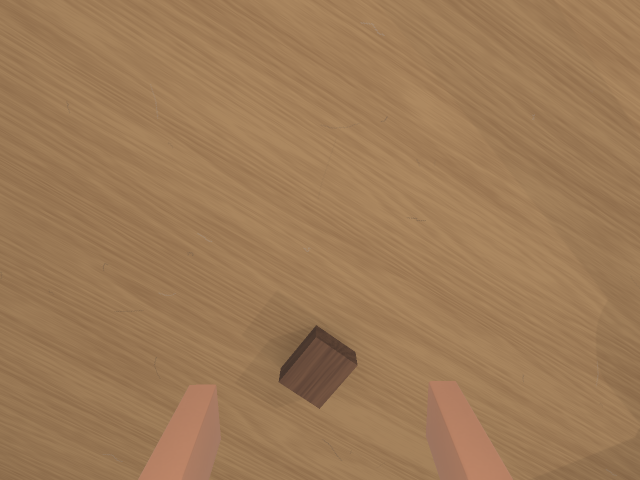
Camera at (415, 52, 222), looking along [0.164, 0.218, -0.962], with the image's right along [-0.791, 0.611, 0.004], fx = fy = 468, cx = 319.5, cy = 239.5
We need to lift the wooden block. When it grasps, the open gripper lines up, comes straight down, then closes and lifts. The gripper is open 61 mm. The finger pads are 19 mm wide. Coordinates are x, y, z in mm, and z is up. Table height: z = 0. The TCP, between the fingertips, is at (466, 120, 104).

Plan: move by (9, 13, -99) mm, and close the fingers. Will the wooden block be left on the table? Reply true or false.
true

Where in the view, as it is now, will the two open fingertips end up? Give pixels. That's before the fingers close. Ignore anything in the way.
(263, 316) and (383, 314)

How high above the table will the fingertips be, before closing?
5 mm

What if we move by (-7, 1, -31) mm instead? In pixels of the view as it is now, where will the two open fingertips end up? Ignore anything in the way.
(254, 349) and (426, 346)

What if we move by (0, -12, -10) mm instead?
(200, 366) and (398, 363)

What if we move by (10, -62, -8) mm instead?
(53, 264) and (268, 261)

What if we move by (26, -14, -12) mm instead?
(136, 404) and (327, 401)

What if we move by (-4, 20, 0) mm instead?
(272, 449) and (475, 446)

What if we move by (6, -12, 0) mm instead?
(175, 394) and (386, 391)
